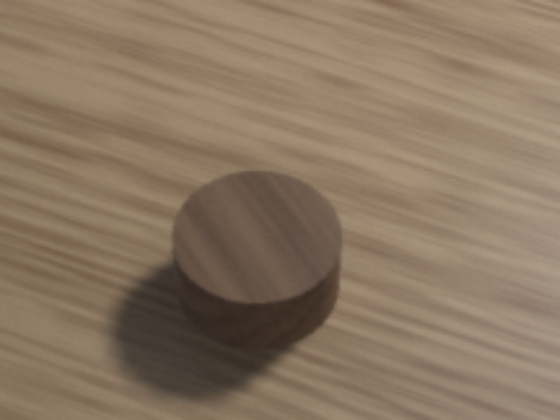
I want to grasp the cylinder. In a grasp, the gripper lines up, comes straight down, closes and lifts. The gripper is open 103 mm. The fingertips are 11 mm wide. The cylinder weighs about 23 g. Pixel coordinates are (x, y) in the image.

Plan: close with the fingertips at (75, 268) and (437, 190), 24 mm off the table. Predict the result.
The fingers miss it, and close on air.
